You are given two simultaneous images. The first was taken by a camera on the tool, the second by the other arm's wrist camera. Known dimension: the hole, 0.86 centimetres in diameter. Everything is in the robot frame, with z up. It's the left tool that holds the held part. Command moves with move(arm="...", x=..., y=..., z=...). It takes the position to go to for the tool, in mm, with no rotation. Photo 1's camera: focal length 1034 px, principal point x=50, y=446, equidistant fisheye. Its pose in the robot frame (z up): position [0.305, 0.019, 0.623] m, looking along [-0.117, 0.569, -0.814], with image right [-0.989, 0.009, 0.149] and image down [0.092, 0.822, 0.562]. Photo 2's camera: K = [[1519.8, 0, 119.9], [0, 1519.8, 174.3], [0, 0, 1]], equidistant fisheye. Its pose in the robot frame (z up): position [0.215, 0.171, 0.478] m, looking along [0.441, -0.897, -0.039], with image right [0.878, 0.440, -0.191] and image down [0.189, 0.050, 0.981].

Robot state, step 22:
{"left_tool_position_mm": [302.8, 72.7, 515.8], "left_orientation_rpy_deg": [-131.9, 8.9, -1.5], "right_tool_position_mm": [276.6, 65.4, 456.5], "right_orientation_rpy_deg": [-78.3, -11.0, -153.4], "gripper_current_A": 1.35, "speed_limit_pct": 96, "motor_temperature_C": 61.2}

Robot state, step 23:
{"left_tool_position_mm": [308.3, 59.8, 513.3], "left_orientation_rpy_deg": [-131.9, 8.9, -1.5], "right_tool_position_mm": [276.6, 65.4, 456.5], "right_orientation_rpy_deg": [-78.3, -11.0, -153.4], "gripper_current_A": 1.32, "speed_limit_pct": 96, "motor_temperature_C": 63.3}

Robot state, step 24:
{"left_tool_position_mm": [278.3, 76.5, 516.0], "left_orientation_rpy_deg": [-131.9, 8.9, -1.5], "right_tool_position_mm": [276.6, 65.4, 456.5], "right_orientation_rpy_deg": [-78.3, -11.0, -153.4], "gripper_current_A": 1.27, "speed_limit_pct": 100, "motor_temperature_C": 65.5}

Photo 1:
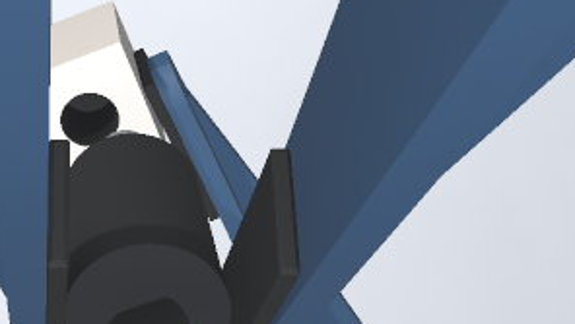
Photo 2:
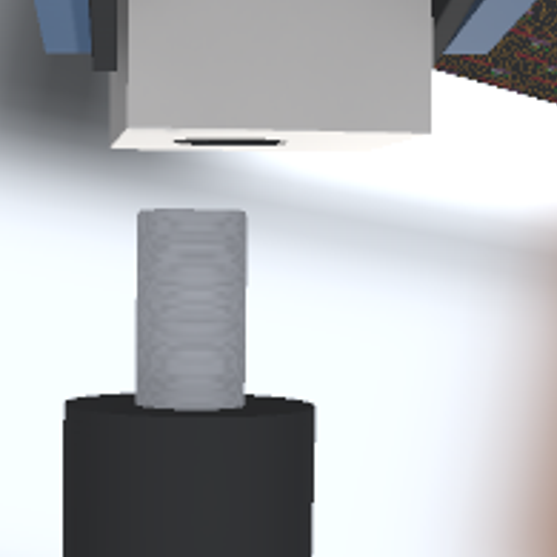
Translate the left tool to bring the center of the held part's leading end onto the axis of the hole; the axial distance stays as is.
move(arm="left", x=283.5, y=73.1, z=515.5)
